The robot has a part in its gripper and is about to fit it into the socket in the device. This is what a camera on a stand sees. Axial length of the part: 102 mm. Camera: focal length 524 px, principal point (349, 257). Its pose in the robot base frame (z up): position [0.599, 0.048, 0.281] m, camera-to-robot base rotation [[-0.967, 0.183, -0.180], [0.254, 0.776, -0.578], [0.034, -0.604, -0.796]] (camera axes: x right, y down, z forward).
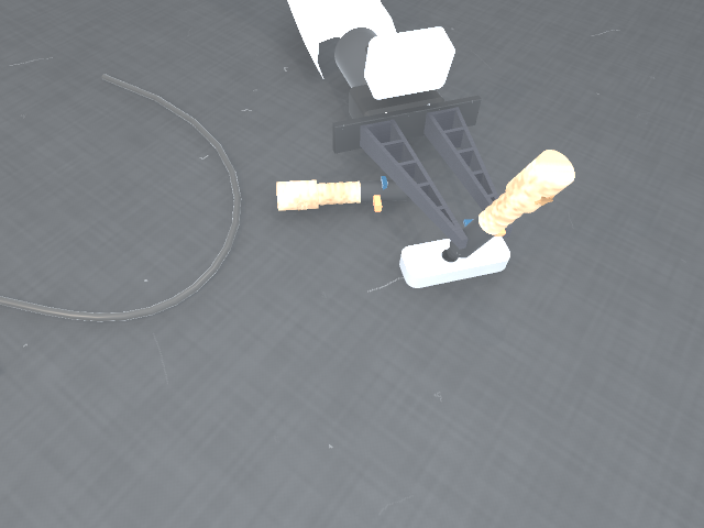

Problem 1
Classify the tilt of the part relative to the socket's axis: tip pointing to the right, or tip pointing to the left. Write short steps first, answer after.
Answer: Tip at (453, 253)
50 mm back along its center line: (496, 217)
If it were straight, that would be at (469, 200)
The difference has a component of 30.9 px to the right
At about 1.78 px/mm, that's 30.9 / 1.78 = 17.4 mm
Its back end leans asin(17.4 / 50) = 20° that way, so its tip points to the left
Answer: Left

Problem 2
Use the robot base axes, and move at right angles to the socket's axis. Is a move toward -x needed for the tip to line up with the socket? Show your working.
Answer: Move to the right ≈ -1.5 mm, along [-0.82, 0.57, 0.00]
Move further from the camera ≈ -1.3 mm, along [-0.57, -0.82, 0.00]
x: -1.5 × -0.82 + -1.3 × -0.57 = 2.0 mm
Answer: No

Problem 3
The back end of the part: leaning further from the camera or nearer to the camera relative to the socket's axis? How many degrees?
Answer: 5° nearer

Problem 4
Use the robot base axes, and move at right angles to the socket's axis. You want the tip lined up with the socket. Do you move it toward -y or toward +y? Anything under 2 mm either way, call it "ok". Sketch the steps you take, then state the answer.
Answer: Move to the right ≈ -1.5 mm, along [-0.82, 0.57, 0.00]
Move further from the camera ≈ -1.3 mm, along [-0.57, -0.82, 0.00]
y: -1.5 × 0.57 + -1.3 × -0.82 = 0.2 mm
Answer: ok

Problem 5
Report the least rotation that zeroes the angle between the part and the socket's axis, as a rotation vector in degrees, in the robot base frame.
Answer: [15, 14, 0]

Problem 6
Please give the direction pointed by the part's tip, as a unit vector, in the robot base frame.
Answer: [0.24, -0.26, -0.93]

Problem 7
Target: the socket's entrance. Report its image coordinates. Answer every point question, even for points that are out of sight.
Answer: (449, 255)

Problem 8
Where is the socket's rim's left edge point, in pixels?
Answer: (442, 253)

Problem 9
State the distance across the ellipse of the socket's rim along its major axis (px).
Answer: 16

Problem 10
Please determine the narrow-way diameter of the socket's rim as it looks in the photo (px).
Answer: 12

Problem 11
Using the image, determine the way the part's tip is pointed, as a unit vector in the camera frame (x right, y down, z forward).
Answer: [-0.33, 0.40, 0.85]

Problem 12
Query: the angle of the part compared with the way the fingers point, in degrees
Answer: 109

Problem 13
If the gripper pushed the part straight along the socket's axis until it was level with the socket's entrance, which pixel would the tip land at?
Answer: (452, 254)
